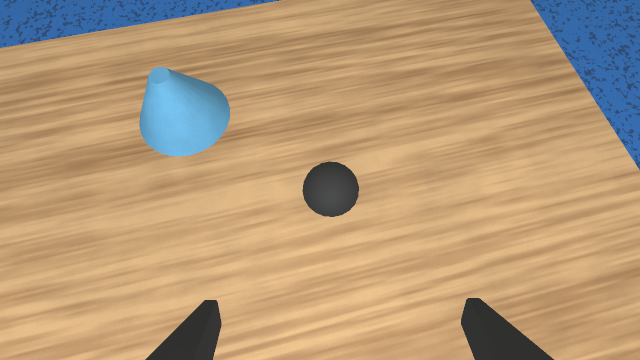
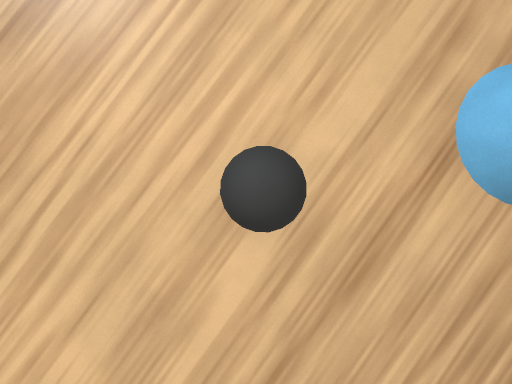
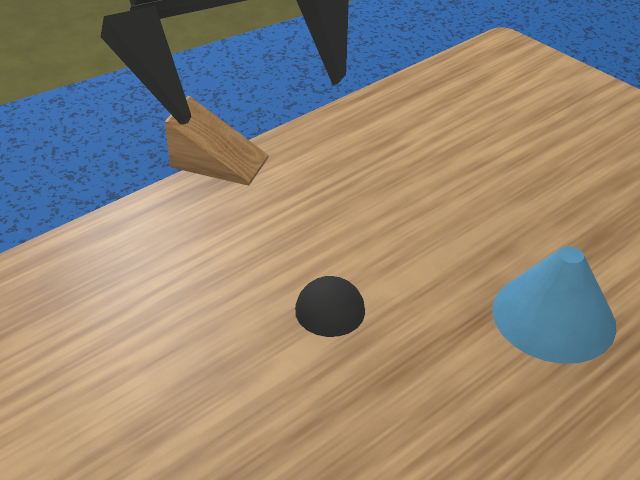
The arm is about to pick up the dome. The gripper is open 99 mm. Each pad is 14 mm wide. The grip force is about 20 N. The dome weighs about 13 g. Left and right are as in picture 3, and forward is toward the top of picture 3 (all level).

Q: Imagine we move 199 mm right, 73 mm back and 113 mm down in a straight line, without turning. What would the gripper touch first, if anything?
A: The table
